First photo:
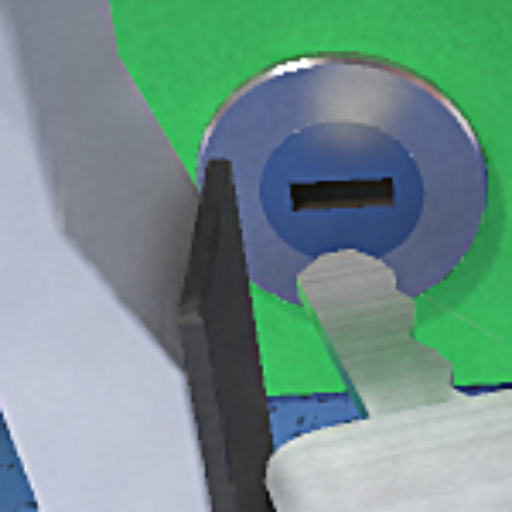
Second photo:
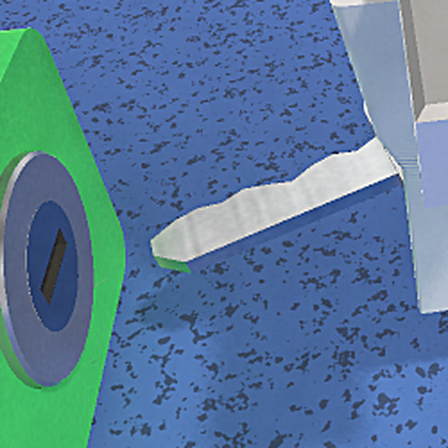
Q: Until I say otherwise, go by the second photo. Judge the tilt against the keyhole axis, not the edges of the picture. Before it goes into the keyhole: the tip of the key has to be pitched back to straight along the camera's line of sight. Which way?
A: Away from the lens
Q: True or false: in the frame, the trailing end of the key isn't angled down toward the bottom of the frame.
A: True
